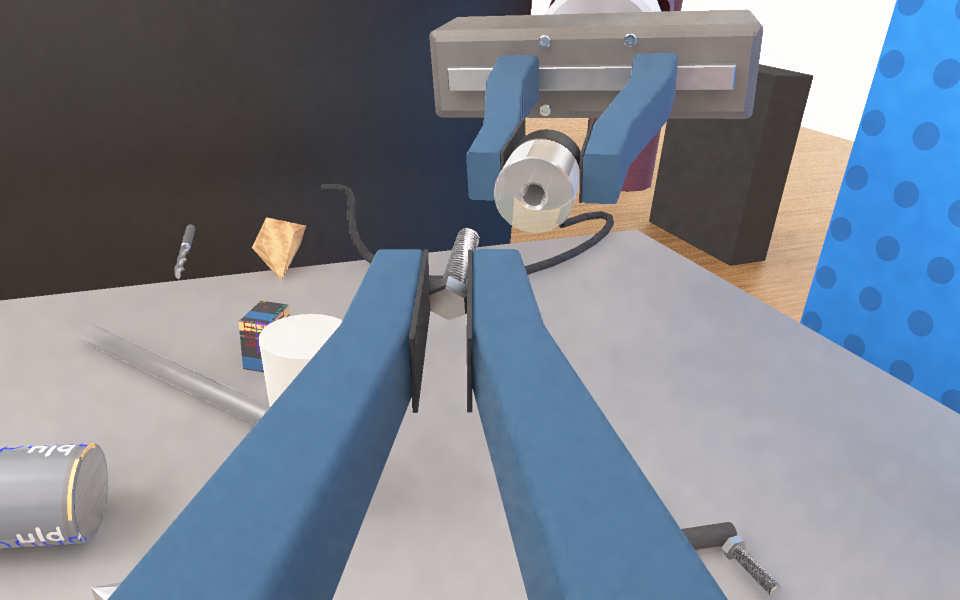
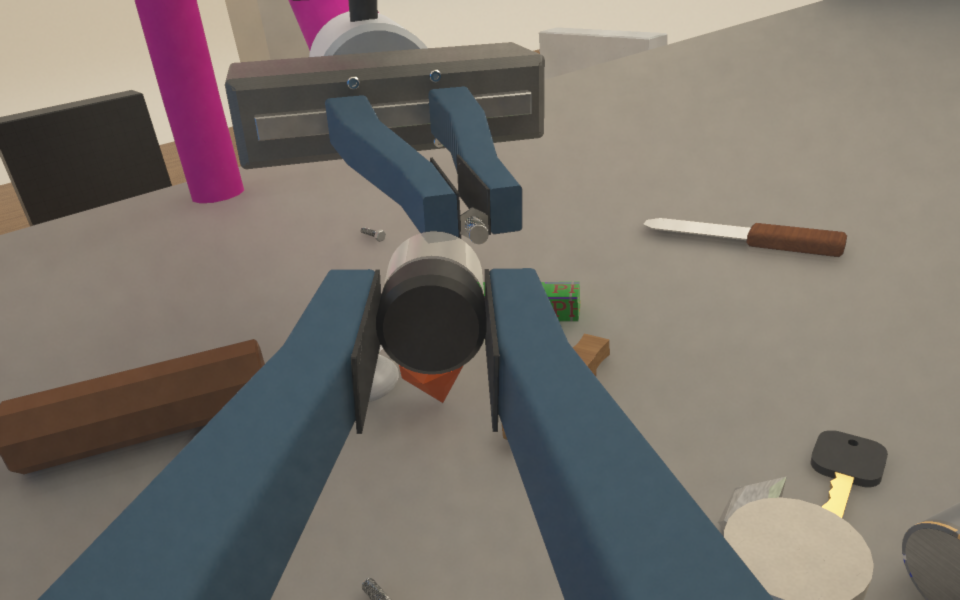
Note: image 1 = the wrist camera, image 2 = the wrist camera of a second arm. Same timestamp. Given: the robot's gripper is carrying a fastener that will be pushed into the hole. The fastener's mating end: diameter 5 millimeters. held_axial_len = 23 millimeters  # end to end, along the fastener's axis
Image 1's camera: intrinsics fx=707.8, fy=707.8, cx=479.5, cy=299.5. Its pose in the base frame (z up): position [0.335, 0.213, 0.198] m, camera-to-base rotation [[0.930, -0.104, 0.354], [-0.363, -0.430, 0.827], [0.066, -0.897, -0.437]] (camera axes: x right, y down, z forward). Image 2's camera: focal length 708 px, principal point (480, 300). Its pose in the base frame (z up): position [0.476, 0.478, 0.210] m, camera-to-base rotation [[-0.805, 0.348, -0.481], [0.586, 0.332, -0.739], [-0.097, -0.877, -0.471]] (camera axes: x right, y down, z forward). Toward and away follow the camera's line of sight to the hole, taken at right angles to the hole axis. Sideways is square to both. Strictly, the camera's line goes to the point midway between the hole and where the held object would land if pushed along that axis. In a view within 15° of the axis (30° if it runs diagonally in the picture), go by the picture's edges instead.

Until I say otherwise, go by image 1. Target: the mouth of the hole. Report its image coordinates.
(533, 196)
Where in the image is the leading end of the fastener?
(468, 237)
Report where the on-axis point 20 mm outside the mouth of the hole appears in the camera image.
(519, 228)
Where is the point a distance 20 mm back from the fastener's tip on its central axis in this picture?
(449, 295)
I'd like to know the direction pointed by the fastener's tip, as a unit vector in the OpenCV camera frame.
[0.17, -0.64, 0.75]
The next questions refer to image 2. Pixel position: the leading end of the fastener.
(478, 234)
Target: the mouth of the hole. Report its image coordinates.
(434, 276)
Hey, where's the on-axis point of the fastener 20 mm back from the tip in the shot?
(473, 224)
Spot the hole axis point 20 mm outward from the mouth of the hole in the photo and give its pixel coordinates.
(437, 244)
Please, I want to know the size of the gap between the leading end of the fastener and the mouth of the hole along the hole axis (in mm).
26 mm
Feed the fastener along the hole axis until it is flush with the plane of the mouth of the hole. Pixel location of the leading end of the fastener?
(482, 274)
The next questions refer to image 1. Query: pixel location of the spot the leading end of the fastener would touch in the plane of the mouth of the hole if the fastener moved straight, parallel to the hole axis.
(493, 194)
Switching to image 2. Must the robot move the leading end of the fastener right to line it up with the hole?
no
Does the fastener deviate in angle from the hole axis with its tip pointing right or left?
right
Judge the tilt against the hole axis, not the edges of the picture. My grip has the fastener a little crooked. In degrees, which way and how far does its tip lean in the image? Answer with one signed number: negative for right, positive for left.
-2°
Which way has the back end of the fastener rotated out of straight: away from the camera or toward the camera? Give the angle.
Away from the camera, 11°
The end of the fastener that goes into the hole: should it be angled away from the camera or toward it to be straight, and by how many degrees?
Away from the camera, 11°
